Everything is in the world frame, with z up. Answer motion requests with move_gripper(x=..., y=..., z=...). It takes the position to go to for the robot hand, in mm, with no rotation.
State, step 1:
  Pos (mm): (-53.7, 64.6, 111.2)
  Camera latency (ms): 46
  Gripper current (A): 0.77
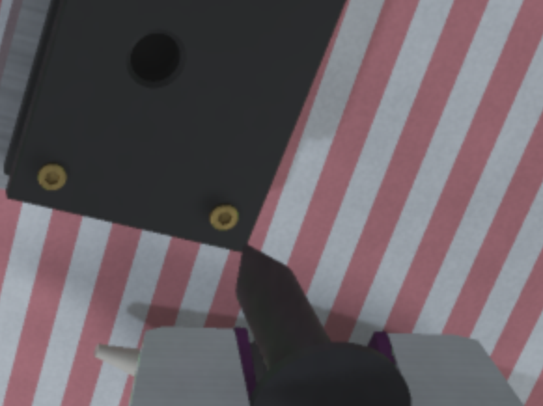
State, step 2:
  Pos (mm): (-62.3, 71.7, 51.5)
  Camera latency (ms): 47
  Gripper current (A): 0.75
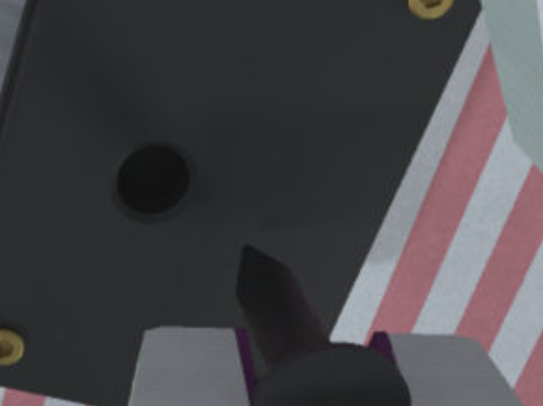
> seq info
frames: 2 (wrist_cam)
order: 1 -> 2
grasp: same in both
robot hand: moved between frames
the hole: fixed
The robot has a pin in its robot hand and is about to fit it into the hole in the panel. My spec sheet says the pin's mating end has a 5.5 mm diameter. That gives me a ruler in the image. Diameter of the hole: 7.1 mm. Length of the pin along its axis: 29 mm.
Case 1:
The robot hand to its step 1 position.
move_gripper(x=-53.7, y=64.6, z=111.2)
